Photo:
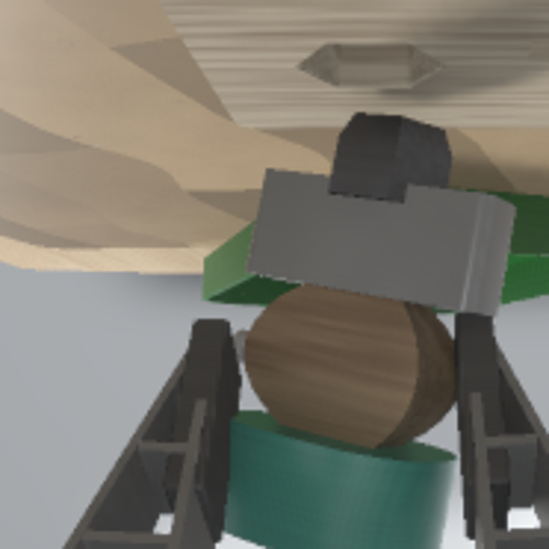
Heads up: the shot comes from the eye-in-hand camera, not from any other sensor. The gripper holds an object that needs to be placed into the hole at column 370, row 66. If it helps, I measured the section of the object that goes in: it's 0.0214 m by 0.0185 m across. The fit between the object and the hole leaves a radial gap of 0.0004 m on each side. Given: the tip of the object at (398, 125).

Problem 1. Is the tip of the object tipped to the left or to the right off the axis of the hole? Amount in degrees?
right, 10°

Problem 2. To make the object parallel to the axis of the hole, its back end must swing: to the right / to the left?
right

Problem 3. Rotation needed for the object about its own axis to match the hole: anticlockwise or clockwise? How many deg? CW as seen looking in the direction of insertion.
clockwise, 24°

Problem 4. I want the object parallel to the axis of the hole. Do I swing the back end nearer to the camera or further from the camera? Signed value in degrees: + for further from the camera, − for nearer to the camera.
-5

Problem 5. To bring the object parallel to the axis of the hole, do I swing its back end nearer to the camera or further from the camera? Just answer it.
nearer

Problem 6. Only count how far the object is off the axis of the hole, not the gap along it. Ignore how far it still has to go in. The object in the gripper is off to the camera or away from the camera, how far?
Away from the camera, 15.8 mm.

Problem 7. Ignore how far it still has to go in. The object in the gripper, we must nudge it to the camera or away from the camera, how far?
To the camera, 15.8 mm.

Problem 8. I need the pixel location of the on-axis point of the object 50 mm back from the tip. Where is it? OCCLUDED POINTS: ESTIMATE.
(342, 425)

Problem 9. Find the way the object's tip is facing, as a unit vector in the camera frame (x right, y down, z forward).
[0.18, -0.97, 0.18]

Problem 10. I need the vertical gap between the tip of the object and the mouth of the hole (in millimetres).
4.6 mm

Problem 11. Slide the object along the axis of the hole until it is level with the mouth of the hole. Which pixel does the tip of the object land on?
(398, 98)
